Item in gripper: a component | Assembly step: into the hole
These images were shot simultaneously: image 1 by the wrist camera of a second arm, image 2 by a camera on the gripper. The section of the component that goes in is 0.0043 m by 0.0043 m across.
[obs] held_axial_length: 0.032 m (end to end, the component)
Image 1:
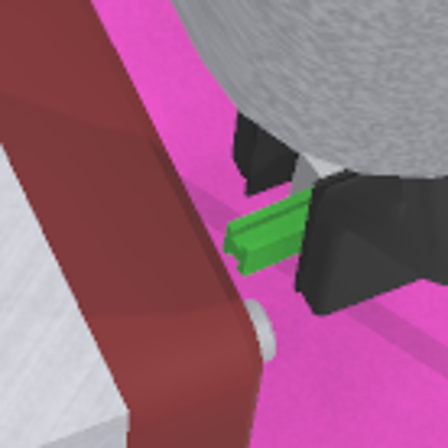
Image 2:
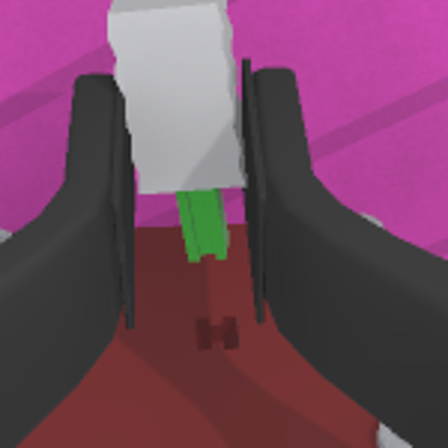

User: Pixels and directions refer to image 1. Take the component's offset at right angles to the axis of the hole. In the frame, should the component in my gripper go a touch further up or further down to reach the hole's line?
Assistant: up
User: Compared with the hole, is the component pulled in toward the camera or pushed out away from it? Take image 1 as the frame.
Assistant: Pushed out
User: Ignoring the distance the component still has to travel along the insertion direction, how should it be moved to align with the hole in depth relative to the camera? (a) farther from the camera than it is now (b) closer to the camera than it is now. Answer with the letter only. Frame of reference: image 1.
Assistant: b
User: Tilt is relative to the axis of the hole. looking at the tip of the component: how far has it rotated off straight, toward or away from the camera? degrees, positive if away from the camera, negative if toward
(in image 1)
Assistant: -10°
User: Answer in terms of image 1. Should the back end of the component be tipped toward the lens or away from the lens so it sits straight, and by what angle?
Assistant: Toward the lens, 10°
